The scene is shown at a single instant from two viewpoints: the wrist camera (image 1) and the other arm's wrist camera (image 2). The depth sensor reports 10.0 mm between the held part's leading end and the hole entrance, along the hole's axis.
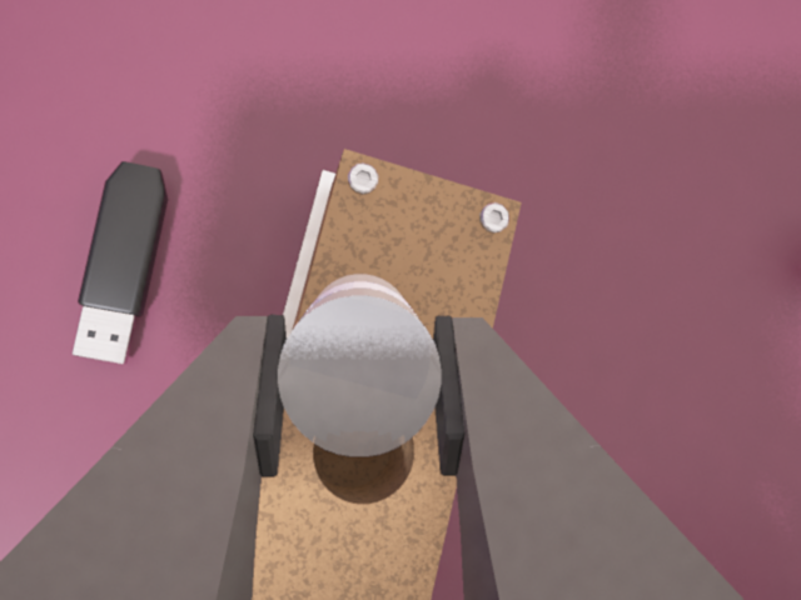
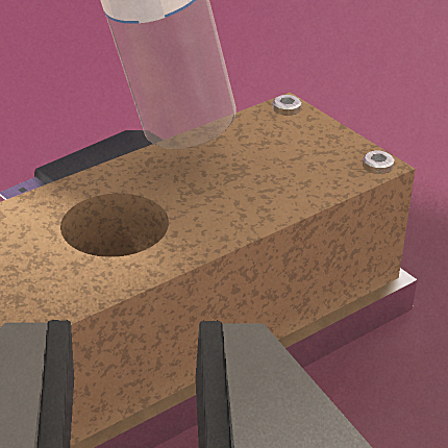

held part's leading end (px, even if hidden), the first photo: (360, 323)
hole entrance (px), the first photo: (364, 451)
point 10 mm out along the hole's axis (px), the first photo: (371, 456)
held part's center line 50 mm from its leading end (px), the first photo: (360, 365)
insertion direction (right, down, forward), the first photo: [-0.18, 0.11, 0.98]
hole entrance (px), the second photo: (114, 223)
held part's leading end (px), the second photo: (190, 123)
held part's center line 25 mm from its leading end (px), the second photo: (159, 15)
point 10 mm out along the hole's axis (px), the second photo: (111, 181)
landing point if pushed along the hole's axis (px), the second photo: (191, 164)
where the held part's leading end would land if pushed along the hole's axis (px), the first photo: (354, 327)
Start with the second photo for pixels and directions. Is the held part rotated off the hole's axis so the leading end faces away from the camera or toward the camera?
away
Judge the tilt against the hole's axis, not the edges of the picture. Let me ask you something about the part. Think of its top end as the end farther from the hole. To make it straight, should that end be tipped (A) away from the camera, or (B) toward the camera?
A
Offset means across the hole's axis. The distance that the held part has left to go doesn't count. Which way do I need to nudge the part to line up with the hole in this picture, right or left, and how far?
Left, 16 mm
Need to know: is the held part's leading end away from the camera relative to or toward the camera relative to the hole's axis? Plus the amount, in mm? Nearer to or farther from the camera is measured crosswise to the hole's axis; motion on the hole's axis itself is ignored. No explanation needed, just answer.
away, 20 mm
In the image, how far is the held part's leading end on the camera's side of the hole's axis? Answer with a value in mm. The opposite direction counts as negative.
-20
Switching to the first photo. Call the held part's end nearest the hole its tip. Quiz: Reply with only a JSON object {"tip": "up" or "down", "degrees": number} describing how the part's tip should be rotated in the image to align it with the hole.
{"tip": "down", "degrees": 11}
